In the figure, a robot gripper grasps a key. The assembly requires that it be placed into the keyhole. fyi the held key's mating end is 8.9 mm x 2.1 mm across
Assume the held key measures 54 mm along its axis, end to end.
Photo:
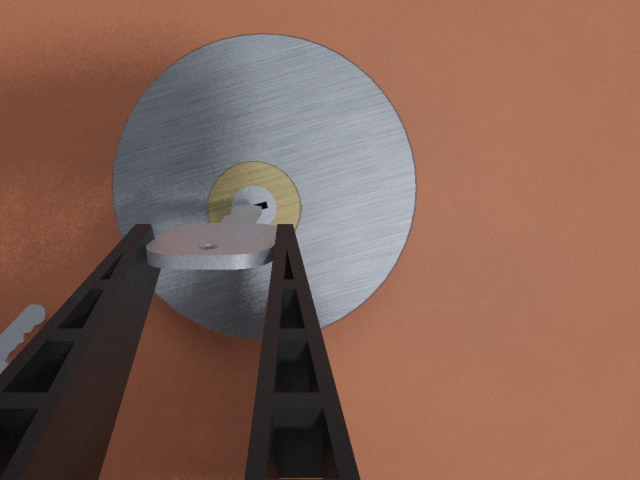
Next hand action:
Tilt the key's back end 12 degrees toward the top of the picture, pivoting on its tip. Turn it 15 degrees anticlockwise, as seen from its back end. Shift the key 1 mm to the left. Then guide it straight in.
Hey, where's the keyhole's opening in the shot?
(253, 208)
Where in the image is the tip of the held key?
(248, 208)
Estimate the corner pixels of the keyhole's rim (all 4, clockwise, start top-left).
(239, 208), (266, 201), (268, 208), (241, 215)
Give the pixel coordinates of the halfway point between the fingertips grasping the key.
(217, 245)
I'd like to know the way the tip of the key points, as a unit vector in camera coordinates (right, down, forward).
[0.04, -0.26, 0.96]
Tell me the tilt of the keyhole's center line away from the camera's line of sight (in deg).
8 degrees
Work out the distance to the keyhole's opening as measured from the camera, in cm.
17.2 cm
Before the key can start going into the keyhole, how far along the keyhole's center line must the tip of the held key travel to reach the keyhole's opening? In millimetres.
Hard to tell when looking along the axis: roughly 3 to 21 mm. A look from the side would settle it.
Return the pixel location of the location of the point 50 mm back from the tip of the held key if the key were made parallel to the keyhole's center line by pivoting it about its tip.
(210, 206)
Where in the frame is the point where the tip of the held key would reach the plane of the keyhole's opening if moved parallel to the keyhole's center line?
(256, 208)
